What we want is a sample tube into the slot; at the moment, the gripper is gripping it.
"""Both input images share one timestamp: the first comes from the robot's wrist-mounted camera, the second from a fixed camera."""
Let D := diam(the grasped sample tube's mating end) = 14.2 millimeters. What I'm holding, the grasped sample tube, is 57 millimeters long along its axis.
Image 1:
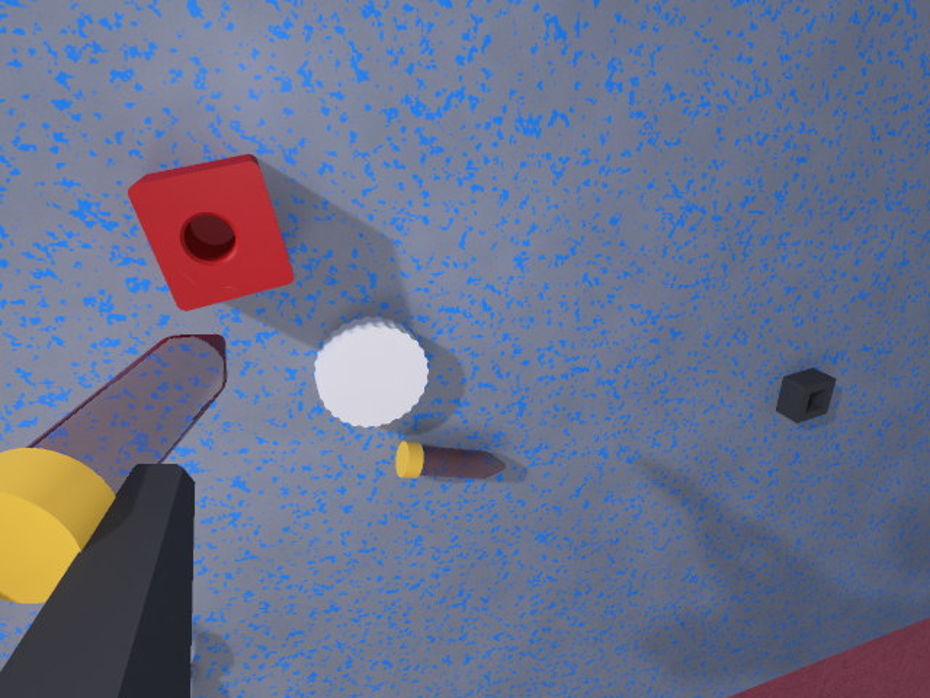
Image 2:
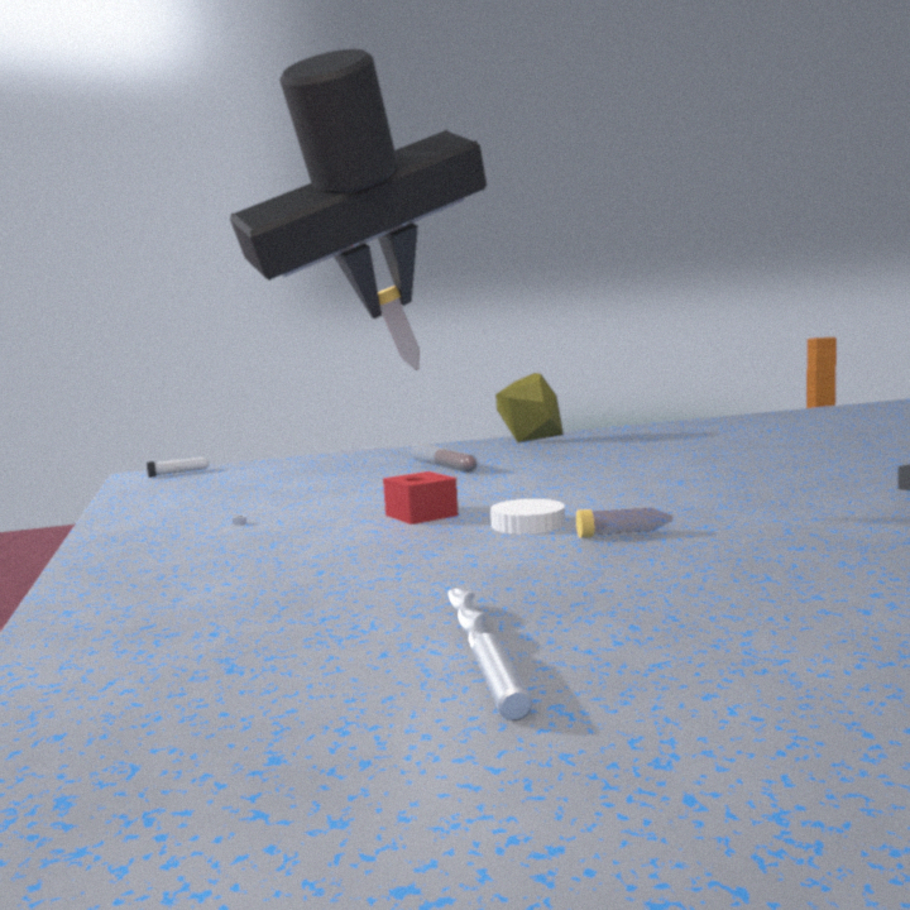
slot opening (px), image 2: [416, 478]
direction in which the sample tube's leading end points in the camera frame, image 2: [0.38, 0.89, 0.27]
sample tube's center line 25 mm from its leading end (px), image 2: [402, 335]
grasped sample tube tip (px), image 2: [417, 369]
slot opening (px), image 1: [210, 239]
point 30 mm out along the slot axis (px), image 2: [413, 436]
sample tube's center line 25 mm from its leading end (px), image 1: [154, 403]
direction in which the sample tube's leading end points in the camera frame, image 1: [0.00, -0.42, 0.91]
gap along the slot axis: 76.3 mm
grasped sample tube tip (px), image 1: [217, 341]
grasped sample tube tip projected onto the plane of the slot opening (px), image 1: [225, 253]
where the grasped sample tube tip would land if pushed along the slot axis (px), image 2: [423, 478]
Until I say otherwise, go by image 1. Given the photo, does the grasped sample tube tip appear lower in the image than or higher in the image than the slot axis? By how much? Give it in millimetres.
4.9 mm lower
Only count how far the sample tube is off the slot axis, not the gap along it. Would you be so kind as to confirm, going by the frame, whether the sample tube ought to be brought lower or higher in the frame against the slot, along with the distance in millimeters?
Higher, 4.9 mm
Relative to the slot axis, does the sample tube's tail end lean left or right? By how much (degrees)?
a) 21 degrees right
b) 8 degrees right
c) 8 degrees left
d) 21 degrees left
d
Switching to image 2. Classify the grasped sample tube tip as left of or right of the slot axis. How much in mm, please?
5.2 mm right
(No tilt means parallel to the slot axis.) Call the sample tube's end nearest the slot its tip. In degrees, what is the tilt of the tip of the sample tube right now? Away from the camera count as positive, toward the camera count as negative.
+7°
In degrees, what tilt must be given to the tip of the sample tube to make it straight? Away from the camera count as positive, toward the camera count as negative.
-7°
